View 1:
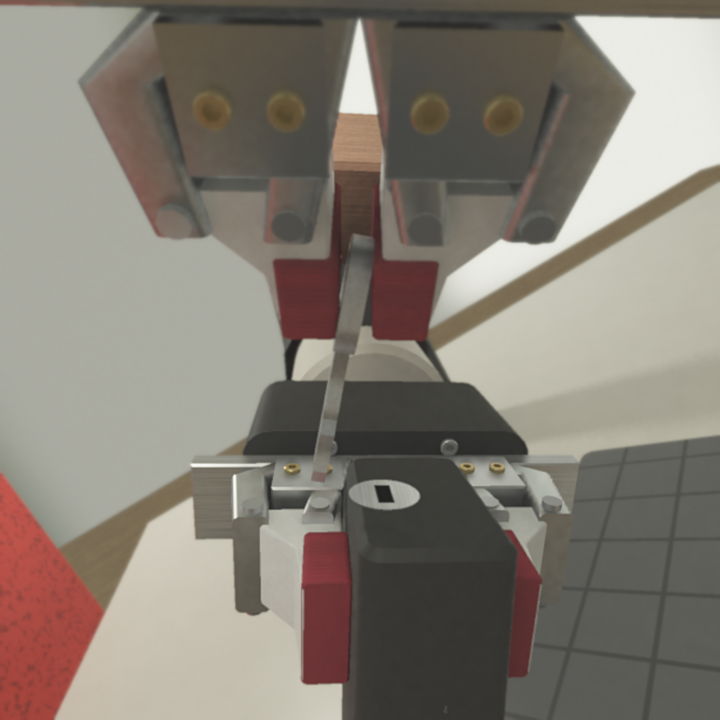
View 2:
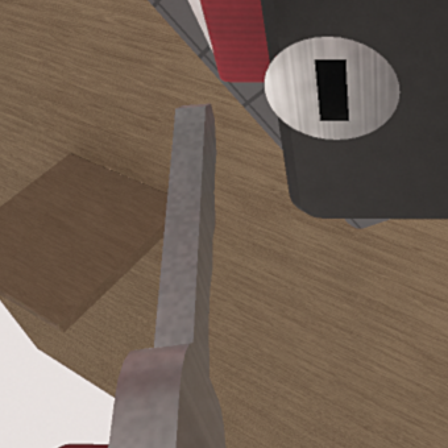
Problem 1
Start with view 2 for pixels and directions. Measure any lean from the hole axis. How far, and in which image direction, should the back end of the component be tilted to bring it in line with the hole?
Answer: 10° to the left
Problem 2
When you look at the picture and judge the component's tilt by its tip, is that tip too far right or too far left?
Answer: The tip is too far left.
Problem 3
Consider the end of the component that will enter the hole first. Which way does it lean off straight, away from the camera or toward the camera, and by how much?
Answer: Toward the camera, 3°
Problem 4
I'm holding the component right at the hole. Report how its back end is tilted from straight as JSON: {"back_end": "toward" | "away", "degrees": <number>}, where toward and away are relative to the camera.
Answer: {"back_end": "away", "degrees": 3}
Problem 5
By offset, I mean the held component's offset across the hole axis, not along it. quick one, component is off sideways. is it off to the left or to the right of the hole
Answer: to the left
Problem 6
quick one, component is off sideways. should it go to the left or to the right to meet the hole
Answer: to the right
